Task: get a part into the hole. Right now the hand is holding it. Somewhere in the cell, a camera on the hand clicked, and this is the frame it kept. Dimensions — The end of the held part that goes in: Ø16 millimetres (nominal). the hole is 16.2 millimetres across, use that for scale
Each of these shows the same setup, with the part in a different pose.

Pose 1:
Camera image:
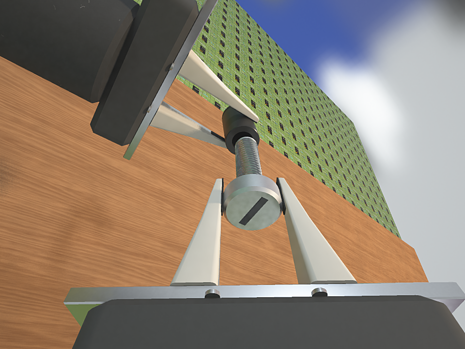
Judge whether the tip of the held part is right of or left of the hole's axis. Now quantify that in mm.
1.6 mm right
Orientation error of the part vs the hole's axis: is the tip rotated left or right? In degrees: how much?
5° right
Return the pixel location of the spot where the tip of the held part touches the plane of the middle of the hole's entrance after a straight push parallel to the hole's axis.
[243, 137]
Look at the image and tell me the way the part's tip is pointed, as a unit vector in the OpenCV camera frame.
[-0.01, -0.58, 0.81]

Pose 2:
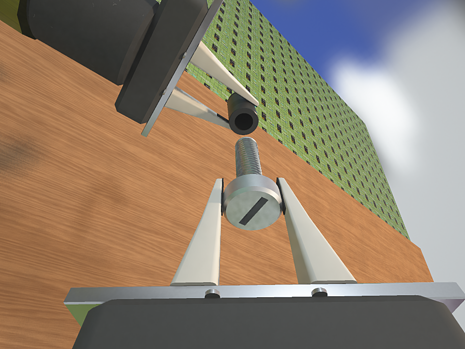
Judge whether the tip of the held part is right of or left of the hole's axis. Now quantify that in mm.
1.9 mm left
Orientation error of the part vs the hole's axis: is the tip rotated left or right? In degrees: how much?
2° right
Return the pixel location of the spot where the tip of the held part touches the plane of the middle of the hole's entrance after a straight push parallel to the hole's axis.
[240, 117]
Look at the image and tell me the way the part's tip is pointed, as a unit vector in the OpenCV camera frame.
[-0.01, -0.58, 0.81]

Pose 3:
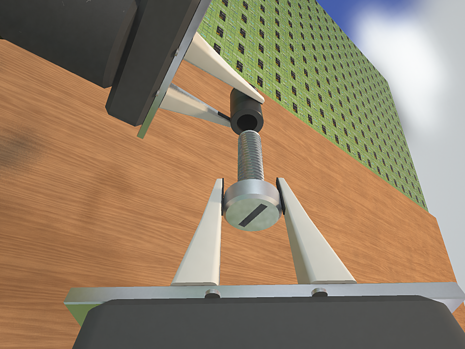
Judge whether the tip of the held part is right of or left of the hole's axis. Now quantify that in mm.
0.5 mm right
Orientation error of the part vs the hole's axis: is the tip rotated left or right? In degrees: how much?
2° right
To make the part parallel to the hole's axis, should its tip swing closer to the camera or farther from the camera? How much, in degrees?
1° closer
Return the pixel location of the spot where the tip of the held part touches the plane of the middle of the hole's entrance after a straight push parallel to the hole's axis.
[247, 118]
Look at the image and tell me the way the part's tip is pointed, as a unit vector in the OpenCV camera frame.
[0.02, -0.69, 0.73]

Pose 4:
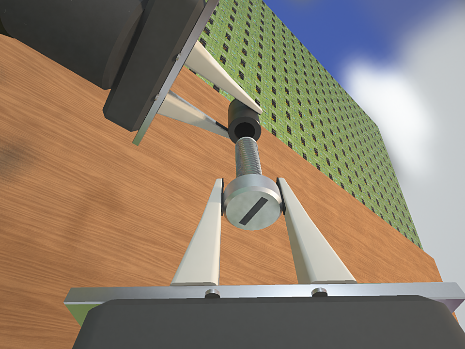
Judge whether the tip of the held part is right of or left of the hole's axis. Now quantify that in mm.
0.0 mm
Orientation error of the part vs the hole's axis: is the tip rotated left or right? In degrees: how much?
0°
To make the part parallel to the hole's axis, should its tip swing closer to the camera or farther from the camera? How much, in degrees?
0°
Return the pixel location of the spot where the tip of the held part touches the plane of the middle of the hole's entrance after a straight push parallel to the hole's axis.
[244, 131]
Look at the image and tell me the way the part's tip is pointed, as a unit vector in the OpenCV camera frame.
[-0.01, -0.58, 0.81]

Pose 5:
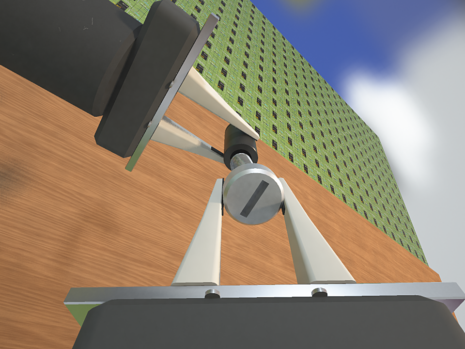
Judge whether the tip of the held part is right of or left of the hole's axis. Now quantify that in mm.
0.1 mm left
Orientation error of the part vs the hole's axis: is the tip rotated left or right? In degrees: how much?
5° left
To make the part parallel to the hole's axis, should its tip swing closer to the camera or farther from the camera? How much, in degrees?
16° closer
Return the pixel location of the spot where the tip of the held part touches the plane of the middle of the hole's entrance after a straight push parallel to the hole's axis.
[240, 158]
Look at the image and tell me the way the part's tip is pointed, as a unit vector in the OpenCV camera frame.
[-0.07, -0.30, 0.95]

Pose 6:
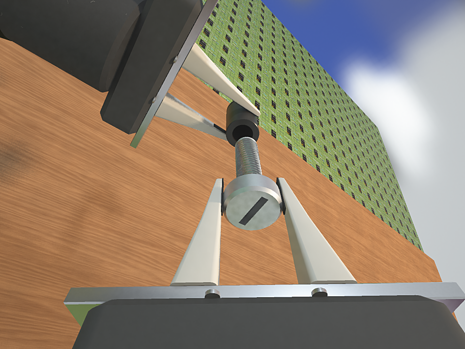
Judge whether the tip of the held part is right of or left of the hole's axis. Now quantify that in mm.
1.8 mm right
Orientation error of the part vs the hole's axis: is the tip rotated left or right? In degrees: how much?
0°
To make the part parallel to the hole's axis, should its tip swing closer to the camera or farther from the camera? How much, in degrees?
0°
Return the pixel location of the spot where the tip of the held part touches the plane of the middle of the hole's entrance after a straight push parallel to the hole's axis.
[244, 133]
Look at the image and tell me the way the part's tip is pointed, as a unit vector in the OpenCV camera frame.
[-0.01, -0.58, 0.81]

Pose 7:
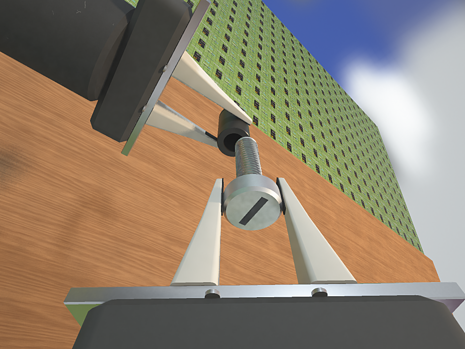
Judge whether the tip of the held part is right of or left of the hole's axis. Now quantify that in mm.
8.9 mm right
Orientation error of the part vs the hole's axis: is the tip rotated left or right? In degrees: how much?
0°
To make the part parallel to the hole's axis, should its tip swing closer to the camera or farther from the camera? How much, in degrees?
0°
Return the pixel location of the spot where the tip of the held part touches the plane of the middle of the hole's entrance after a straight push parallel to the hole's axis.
[245, 135]
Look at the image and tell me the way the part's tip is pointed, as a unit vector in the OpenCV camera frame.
[-0.01, -0.58, 0.81]

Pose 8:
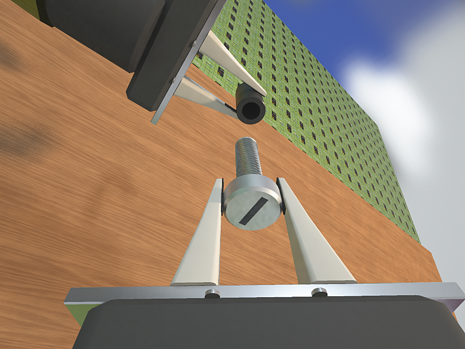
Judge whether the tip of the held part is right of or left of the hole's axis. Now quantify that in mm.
7.5 mm left
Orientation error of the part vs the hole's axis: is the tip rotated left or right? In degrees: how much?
0°
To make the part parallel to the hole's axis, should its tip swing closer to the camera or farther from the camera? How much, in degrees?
0°
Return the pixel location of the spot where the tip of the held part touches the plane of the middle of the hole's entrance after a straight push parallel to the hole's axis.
[242, 113]
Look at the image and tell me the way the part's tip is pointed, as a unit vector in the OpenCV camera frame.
[-0.01, -0.58, 0.81]
